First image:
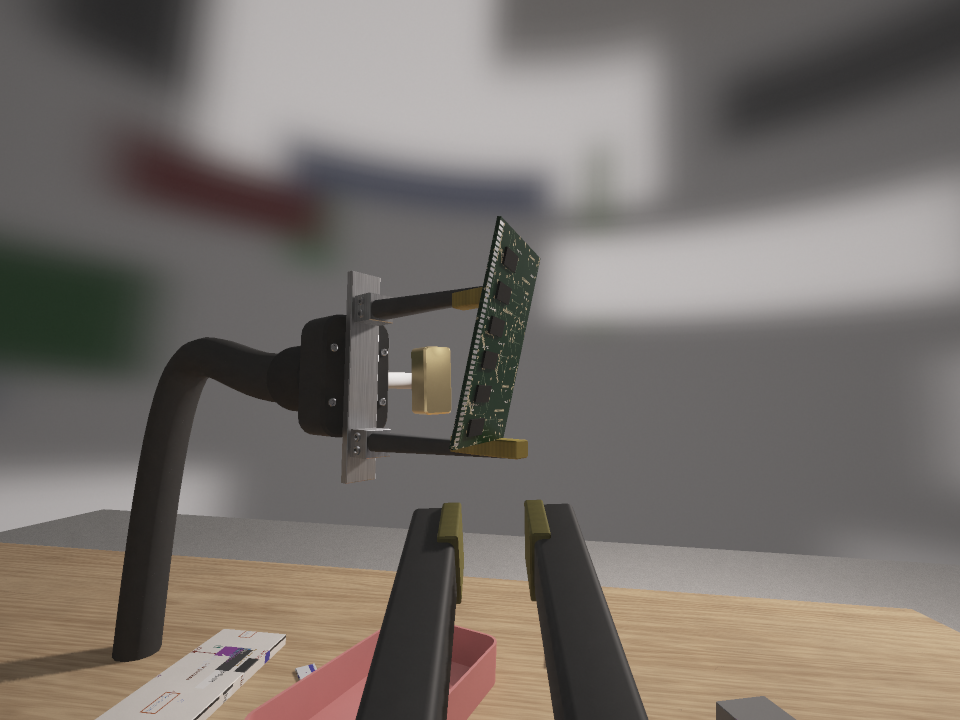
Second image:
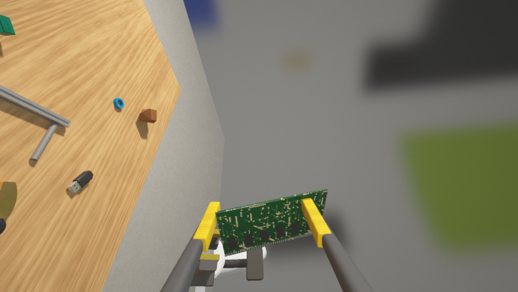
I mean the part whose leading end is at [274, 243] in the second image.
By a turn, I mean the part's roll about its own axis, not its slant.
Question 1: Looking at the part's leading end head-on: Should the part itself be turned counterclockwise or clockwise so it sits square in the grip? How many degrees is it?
Counterclockwise, 12°
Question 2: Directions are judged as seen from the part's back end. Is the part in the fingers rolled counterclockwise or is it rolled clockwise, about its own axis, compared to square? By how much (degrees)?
Counterclockwise, 12°
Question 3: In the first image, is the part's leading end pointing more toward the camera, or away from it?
Toward
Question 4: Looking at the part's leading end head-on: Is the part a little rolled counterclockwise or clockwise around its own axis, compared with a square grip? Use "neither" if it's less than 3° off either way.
Clockwise
